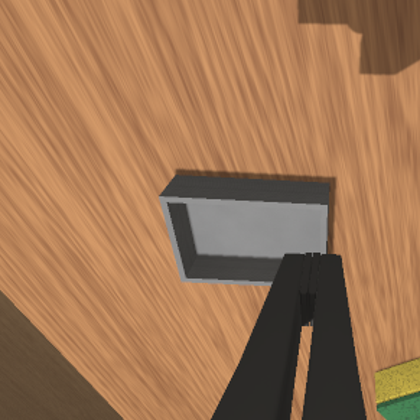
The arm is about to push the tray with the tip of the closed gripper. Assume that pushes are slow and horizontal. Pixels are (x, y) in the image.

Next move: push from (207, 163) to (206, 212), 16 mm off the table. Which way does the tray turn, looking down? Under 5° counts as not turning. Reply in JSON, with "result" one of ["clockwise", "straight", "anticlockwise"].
{"result": "anticlockwise"}
